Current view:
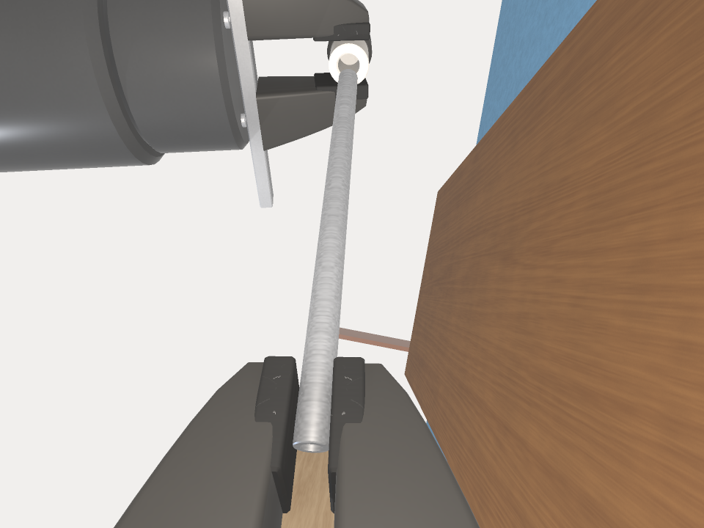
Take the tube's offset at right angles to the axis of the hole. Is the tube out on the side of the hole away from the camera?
Yes
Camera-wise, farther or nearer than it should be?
Farther
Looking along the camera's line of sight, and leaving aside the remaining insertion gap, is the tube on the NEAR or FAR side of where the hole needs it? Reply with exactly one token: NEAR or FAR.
FAR
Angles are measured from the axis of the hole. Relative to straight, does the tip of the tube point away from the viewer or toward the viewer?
toward
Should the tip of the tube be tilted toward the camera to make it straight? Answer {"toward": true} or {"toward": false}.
{"toward": false}
